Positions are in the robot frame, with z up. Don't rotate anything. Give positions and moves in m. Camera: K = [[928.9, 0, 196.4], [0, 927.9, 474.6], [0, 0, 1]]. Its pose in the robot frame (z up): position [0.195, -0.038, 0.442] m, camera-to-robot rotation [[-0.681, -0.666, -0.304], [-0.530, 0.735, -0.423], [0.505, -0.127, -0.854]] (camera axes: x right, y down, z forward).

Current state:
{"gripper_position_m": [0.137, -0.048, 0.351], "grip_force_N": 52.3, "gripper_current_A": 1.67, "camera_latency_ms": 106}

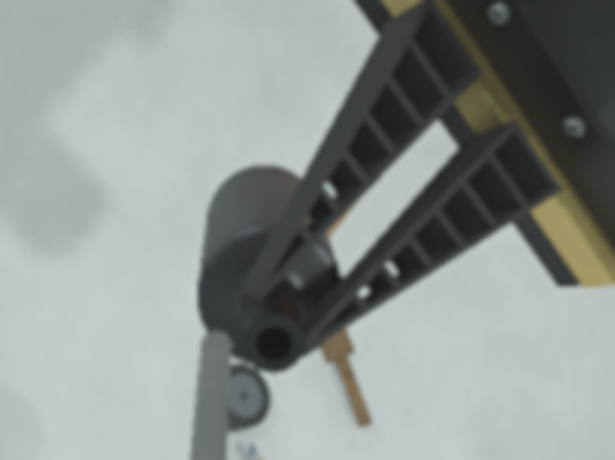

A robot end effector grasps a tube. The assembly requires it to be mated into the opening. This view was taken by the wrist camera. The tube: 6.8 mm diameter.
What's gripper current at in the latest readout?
1.67 A
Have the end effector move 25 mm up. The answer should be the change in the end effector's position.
[0.000, 0.000, 0.025]
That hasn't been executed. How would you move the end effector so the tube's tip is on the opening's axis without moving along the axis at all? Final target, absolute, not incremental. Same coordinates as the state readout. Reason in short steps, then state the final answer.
Now at [0.137, -0.048, 0.351]
Move by [-0.013, -0.005, 0.005]
x: 0.137 - 0.013 = 0.124
y: -0.048 - 0.005 = -0.053
z: 0.351 + 0.005 = 0.356
Answer: [0.124, -0.053, 0.356]
